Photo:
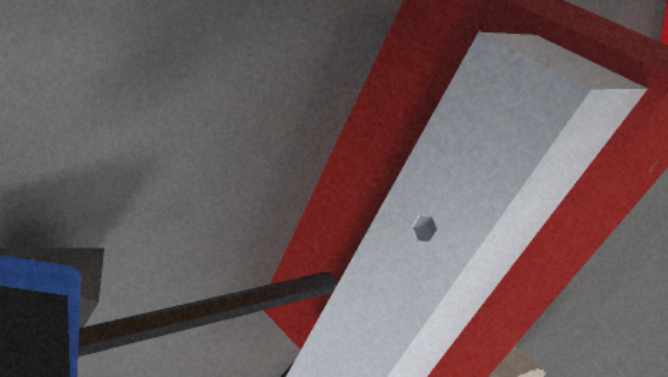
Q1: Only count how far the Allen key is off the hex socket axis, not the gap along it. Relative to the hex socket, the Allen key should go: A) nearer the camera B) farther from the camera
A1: A

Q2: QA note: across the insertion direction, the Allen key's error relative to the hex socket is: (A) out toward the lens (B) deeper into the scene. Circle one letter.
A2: B

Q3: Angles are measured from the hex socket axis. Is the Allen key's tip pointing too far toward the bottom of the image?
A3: No

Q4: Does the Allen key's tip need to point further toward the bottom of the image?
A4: Yes

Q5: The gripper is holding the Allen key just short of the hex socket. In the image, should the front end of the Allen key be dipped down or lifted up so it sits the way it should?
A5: down

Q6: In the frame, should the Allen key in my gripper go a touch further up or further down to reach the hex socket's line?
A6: up
